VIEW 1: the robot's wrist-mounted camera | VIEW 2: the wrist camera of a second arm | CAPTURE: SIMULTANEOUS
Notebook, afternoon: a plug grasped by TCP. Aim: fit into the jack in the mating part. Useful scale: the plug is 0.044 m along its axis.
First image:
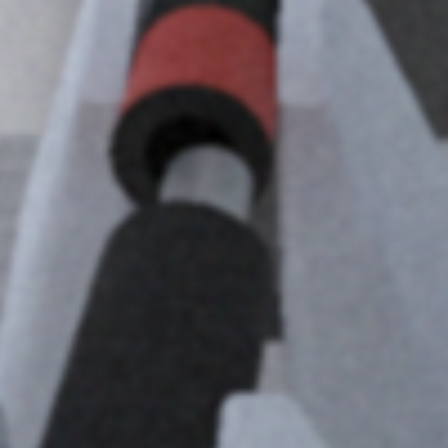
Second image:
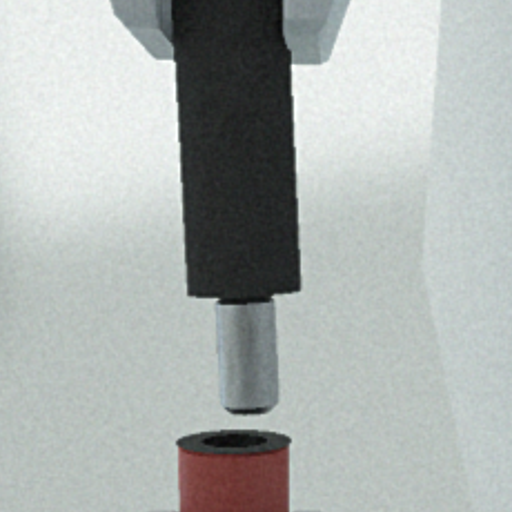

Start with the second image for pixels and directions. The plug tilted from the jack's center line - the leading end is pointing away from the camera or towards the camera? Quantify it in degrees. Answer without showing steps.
1° away

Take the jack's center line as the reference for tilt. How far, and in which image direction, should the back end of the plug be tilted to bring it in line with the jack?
2° to the right

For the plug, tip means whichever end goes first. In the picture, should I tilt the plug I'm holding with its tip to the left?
Yes

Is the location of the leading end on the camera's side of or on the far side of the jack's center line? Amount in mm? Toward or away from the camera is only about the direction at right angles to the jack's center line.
0 mm
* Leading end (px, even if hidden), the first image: x=210, y=178
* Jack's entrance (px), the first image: x=190, y=156
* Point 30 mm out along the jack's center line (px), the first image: x=133, y=442
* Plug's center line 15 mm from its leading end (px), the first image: x=177, y=315
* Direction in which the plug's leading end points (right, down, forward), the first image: [0.10, -0.44, 0.89]
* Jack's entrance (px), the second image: x=234, y=441
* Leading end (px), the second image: x=250, y=411
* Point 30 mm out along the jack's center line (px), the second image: x=231, y=113
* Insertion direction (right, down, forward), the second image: [0.00, 1.00, 0.08]
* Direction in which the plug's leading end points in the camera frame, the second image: [0.04, 0.99, 0.10]
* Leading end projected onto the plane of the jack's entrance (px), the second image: x=250, y=441
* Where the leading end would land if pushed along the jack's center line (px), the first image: x=214, y=157

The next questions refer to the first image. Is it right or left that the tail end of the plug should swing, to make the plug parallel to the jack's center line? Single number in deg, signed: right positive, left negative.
+2

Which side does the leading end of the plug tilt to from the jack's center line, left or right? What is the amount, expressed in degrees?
2° right
